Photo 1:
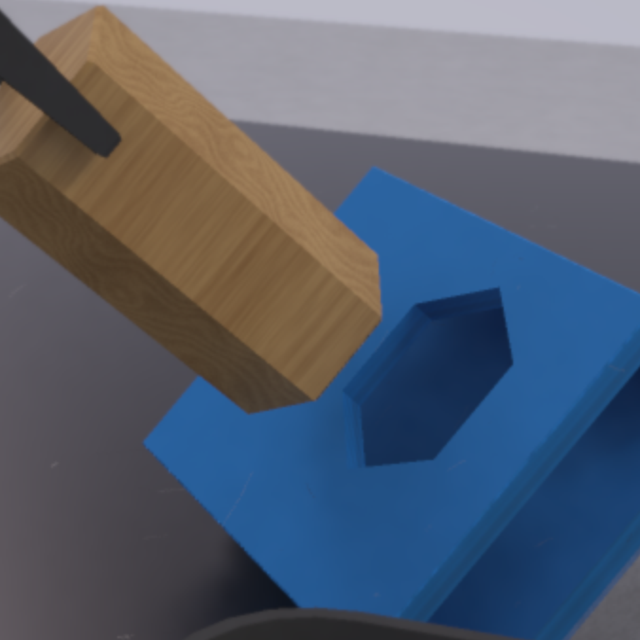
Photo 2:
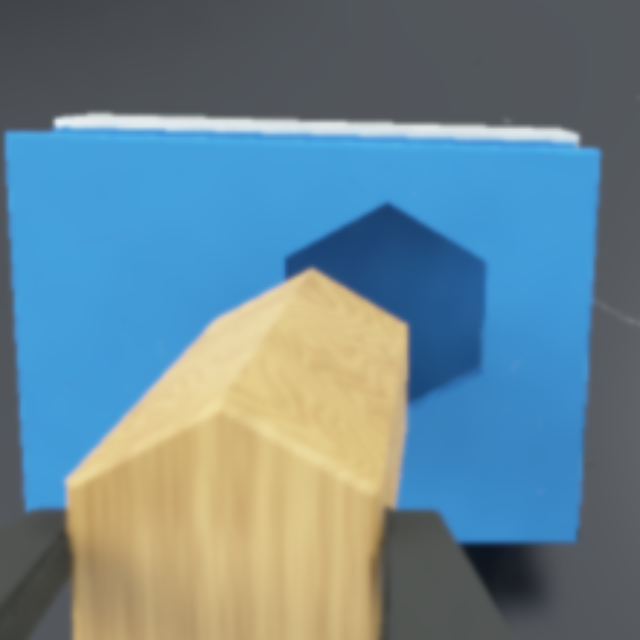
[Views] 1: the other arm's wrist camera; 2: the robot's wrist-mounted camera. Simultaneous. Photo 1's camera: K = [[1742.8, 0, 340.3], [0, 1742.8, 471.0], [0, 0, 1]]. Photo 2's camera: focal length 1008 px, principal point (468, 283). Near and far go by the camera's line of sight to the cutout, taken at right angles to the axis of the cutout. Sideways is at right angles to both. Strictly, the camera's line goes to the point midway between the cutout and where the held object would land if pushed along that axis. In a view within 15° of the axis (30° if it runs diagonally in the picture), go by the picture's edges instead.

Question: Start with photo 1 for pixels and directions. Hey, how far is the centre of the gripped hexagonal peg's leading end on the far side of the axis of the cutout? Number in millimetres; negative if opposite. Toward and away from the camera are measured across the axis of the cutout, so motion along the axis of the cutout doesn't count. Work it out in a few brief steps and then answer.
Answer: Photo 1: tip at (316, 337), cutout at (423, 378)
Photo 2: tip at (312, 374), cutout at (385, 316)
Let g be the gap along the axis, d the offset away from photo 1's camera, and s the offset downward in photo 1
s ≈ 7.7 mm
In photo 1 it looks 19.6 mm out along the axis: 0.83 g + 0.55 d - 0.01 s = 19.6
In photo 2 it looks -12.0 mm across the axis (right is positive): -1.0 d - 0.03 s = -12.0
Solving: g = 15.9 mm, d = 11.8 mm
Answer: +11.8
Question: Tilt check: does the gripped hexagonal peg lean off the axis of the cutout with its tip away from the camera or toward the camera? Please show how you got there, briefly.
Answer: If it were straight, the gripped hexagonal peg would be seen about 60° from end-on
It's seen about 63° from end-on
Its rear end leans 63 - 60 = 3° away from the camera, so its tip points toward the camera
Answer: Toward
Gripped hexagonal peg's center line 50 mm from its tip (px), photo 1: (115, 166)
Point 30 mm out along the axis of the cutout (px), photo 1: (317, 280)
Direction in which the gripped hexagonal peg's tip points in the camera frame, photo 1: [0.67, 0.54, 0.51]
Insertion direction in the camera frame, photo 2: [-0.07, -0.20, 0.98]
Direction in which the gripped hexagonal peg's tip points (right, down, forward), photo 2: [-0.02, -0.21, 0.98]
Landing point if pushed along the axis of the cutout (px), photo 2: (319, 350)
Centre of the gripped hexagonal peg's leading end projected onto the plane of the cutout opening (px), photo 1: (370, 385)
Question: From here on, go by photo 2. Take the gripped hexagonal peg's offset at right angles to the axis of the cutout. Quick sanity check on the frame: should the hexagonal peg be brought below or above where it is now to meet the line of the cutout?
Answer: Above
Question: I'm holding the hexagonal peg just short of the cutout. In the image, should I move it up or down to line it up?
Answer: up
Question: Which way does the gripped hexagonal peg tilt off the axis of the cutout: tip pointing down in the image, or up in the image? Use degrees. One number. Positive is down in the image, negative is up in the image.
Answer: -1
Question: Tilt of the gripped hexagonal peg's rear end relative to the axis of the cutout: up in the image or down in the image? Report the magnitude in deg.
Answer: Down, 1 deg
